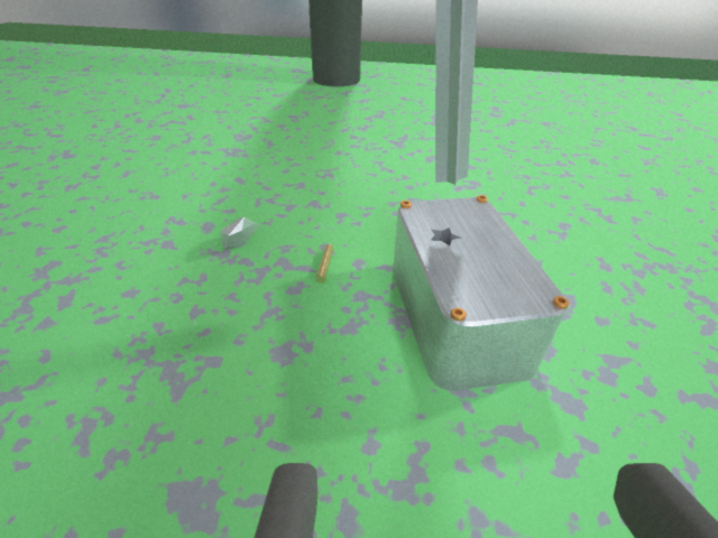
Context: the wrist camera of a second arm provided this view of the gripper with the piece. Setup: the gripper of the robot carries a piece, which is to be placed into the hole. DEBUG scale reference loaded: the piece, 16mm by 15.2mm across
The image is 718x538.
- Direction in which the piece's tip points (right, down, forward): [0.10, 0.77, 0.64]
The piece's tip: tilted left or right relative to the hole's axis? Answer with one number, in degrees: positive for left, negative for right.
-7.1
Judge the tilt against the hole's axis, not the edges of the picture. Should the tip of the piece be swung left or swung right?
It should be swung left.
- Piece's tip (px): [449, 178]
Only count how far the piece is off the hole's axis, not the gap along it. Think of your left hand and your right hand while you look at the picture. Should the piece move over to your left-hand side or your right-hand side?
It should move over to the right-hand side.
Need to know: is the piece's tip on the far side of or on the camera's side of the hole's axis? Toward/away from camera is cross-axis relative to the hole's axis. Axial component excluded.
Far side
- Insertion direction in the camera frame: [-0.03, 0.77, 0.64]
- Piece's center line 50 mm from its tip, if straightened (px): [468, 65]
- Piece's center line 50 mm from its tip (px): [452, 65]
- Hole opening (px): [444, 236]
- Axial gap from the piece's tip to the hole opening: 28.6 mm
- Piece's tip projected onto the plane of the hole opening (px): [441, 227]
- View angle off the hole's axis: 56.1 deg
